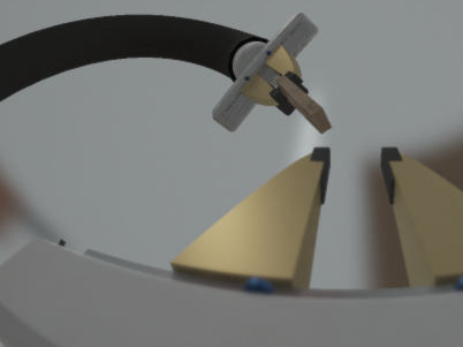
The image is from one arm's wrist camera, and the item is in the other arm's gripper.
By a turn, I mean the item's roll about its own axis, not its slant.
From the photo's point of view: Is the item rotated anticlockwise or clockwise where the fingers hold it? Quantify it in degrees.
Clockwise, 19°
